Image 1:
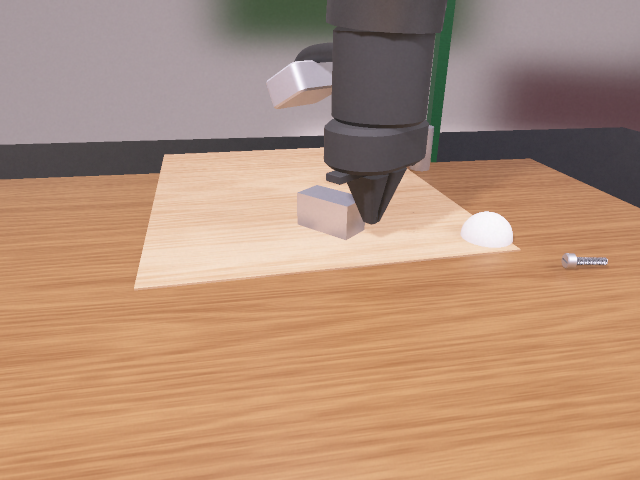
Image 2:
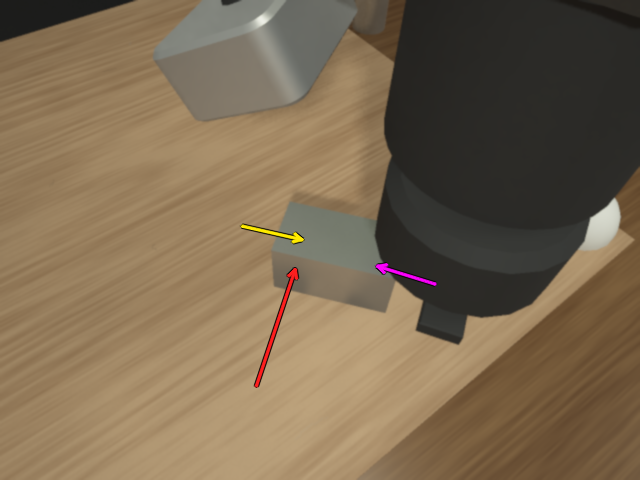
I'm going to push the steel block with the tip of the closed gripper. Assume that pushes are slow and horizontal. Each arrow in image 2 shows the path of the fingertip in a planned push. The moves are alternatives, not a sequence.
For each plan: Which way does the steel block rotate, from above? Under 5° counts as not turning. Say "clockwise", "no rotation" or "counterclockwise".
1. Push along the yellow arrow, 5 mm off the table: clockwise
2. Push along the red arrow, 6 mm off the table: clockwise
